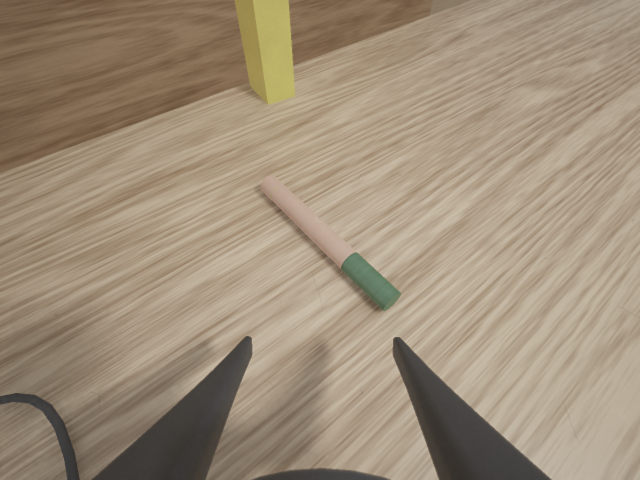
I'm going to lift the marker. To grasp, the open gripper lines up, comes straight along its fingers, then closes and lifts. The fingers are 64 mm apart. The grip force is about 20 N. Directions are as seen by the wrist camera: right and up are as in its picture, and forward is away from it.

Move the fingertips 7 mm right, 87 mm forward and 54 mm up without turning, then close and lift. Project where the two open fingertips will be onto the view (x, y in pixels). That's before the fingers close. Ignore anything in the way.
(286, 232) and (374, 232)

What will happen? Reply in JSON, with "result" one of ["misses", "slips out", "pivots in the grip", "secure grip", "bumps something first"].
{"result": "slips out"}

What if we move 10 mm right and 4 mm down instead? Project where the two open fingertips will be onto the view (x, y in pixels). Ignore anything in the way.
(273, 355) and (414, 355)

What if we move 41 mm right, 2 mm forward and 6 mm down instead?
(341, 357) and (479, 357)

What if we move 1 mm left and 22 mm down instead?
(250, 392) and (390, 393)

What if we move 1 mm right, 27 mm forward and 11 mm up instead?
(264, 308) and (383, 309)
